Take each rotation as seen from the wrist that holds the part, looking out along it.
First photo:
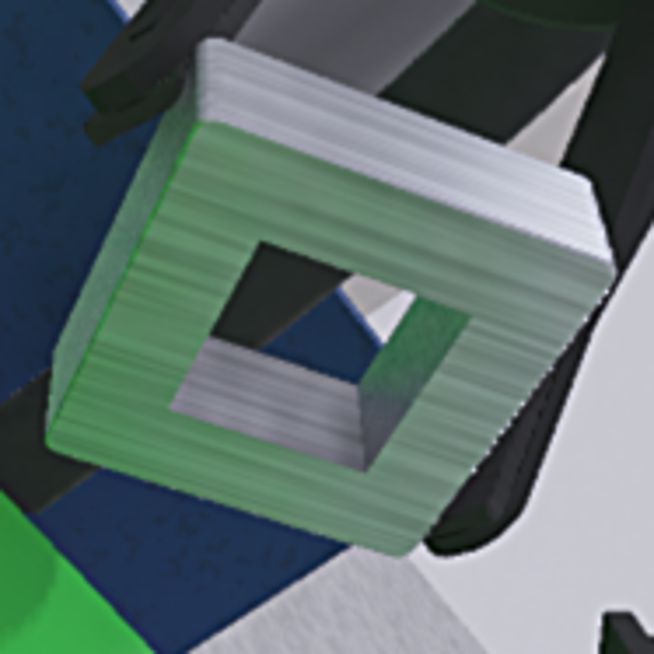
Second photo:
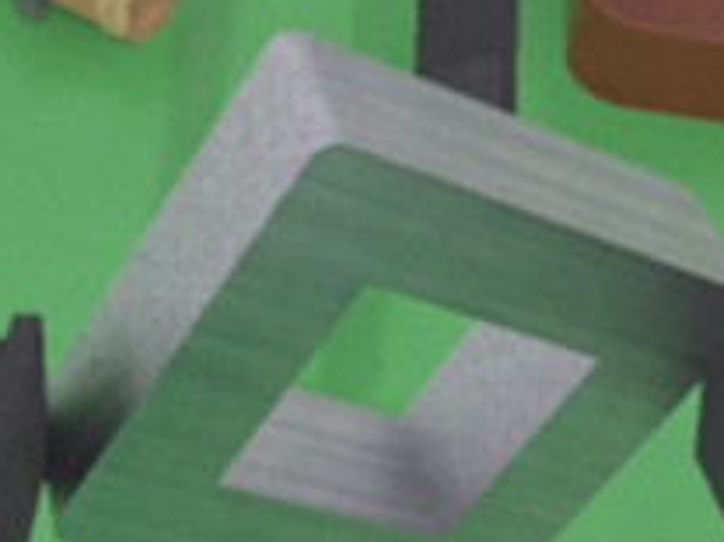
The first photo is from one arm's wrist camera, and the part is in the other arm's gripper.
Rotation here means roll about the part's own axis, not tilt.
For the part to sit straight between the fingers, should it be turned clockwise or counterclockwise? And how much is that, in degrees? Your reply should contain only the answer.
Counterclockwise, 31°
